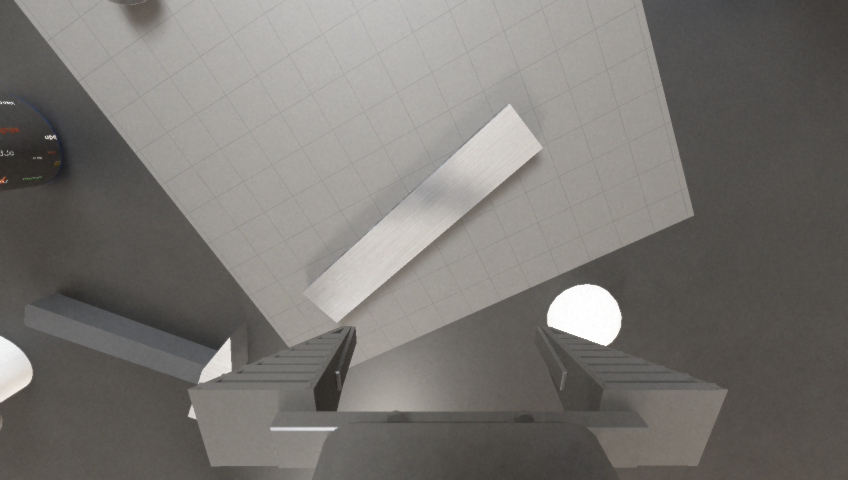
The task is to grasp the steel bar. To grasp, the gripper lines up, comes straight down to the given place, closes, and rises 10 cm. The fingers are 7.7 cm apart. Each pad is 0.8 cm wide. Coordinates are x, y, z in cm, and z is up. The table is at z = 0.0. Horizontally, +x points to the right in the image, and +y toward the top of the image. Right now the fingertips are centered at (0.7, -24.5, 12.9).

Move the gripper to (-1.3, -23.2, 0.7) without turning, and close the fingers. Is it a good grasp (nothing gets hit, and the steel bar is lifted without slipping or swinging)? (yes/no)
no

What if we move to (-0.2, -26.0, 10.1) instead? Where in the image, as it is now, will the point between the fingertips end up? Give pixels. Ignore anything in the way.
(424, 326)

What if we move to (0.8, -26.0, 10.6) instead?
(445, 331)

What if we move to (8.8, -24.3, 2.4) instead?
(545, 245)

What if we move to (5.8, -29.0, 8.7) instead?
(524, 355)

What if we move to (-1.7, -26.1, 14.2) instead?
(388, 385)

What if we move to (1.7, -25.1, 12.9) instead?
(469, 346)

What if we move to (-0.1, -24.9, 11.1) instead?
(427, 318)

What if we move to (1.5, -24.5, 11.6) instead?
(462, 316)
